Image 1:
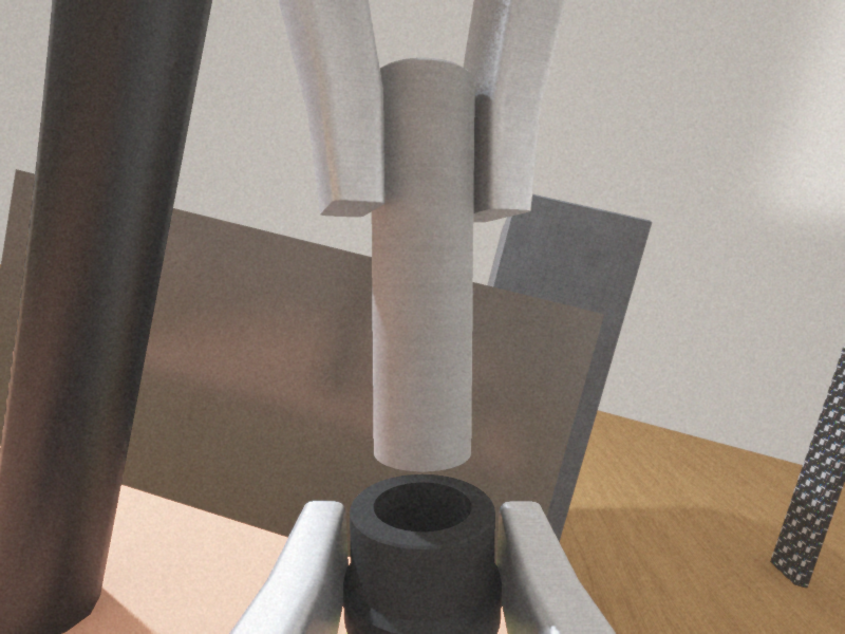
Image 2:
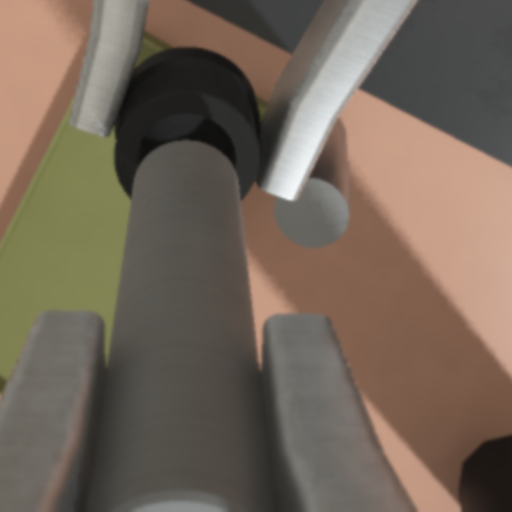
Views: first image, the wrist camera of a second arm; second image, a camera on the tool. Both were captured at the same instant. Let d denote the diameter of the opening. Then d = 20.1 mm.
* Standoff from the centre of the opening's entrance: 11.3 mm
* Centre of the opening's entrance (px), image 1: x=422, y=504
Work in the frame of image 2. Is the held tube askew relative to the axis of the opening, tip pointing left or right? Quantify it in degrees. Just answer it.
0°
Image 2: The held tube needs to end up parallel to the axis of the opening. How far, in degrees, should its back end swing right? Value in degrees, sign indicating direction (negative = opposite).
0
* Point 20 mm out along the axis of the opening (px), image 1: x=422, y=409
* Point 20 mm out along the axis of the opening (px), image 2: x=185, y=214
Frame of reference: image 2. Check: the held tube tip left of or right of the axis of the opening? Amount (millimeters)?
0.0 mm
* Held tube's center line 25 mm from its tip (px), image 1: x=422, y=328
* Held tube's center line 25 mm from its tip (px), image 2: x=184, y=271
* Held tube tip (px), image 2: x=186, y=188
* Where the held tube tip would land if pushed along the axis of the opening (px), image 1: x=422, y=504
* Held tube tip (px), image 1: x=422, y=450
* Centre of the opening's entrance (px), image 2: x=186, y=159
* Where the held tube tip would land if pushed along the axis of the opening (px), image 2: x=186, y=159
